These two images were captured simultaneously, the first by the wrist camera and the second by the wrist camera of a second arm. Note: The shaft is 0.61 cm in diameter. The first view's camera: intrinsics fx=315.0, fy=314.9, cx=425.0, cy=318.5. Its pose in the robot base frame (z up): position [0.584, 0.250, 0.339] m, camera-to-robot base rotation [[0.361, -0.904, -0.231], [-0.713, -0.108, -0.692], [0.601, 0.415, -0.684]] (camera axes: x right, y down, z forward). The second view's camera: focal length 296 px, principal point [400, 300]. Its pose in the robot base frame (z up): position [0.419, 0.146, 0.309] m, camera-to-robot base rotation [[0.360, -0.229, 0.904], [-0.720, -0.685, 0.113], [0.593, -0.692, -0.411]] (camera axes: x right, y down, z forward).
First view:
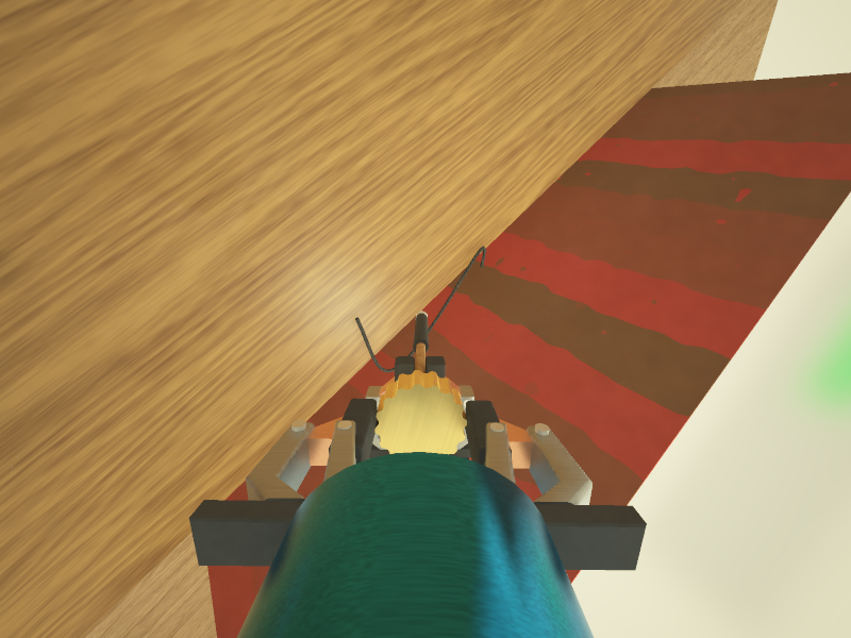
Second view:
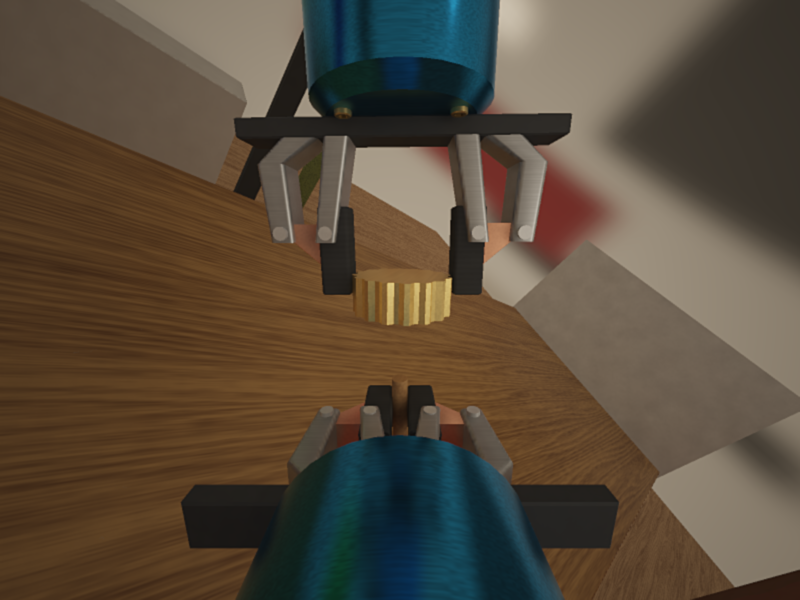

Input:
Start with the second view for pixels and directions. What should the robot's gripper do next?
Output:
Shift the held knob 0.8 mm left and 1.3 mm closer to the camera. Then slide it straight on.
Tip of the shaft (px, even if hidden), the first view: [419, 383]
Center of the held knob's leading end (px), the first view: [420, 408]
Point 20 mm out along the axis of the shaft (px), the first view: [419, 403]
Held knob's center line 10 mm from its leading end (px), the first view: [421, 421]
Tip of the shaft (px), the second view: [399, 378]
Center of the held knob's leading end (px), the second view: [401, 310]
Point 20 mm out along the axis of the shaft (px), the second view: [399, 329]
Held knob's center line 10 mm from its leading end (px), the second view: [402, 284]
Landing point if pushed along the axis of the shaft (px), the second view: [401, 376]
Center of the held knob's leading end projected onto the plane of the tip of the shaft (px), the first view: [421, 380]
